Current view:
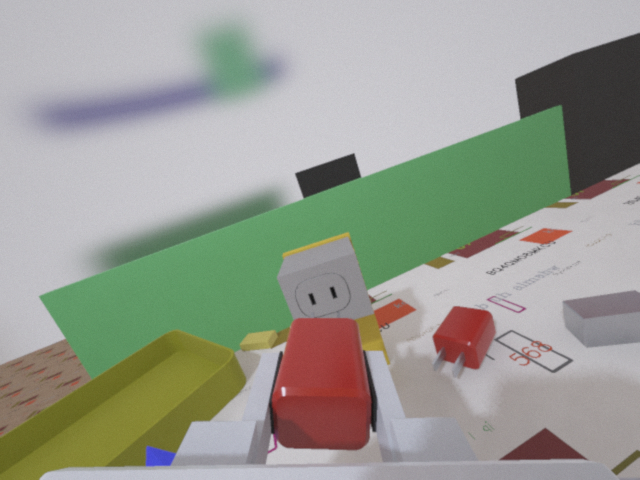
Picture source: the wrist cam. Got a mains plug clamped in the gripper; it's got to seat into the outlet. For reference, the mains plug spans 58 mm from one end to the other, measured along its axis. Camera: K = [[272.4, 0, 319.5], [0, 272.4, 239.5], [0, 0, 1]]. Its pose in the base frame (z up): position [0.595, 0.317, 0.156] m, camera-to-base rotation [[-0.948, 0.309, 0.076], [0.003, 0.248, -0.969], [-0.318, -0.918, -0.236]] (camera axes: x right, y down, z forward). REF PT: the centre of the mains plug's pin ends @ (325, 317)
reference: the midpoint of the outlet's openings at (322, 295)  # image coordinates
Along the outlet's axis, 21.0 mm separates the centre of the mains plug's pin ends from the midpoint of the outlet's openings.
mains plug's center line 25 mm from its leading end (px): (324, 350)
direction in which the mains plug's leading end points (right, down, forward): [0.04, -0.26, 0.96]
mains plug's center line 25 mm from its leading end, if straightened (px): (327, 349)
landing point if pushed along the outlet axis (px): (324, 298)
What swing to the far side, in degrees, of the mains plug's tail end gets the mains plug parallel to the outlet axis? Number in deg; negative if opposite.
-1
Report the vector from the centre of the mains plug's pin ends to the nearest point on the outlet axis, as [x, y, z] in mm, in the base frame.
[0.6, 0.0, 1.8]
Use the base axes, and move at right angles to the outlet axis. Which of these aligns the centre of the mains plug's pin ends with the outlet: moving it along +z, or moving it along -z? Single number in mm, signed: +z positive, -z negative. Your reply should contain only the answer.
+1.8
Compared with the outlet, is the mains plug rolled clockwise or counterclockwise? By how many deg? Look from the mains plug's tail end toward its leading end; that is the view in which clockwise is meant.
clockwise, 18°
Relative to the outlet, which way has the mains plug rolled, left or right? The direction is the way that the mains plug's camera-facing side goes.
right
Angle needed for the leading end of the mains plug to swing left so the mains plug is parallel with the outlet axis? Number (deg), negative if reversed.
+3
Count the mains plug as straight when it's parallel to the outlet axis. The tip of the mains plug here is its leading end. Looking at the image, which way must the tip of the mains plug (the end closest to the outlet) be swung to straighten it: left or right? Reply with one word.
left
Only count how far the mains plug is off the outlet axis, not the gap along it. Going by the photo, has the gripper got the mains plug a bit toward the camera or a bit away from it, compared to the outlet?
A bit away from the camera, 1.5 mm.
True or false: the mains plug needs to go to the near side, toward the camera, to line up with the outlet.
True
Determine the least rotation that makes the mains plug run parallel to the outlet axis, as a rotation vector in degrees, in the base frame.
[0, 0, 3]
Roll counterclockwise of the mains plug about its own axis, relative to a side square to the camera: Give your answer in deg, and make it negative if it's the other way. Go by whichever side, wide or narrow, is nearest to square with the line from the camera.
+3
